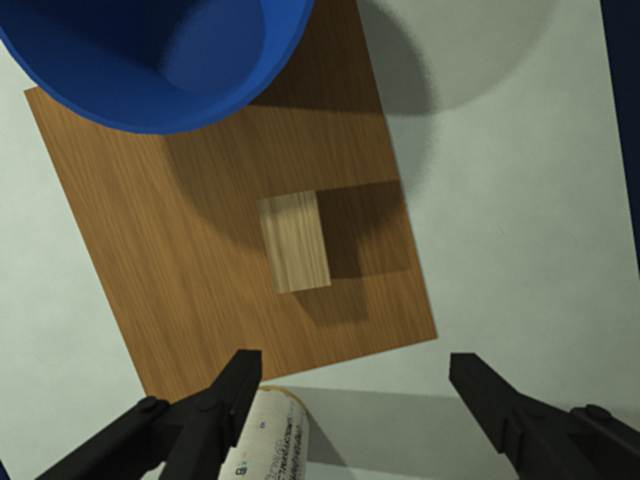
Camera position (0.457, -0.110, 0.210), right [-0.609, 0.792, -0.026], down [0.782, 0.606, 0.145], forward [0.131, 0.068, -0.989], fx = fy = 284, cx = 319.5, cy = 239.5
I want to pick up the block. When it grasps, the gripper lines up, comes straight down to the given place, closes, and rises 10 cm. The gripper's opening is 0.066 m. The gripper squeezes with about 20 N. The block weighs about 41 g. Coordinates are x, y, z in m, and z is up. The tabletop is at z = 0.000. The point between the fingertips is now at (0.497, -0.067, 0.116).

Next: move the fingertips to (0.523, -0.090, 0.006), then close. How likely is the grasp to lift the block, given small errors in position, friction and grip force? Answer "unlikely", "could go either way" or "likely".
unlikely
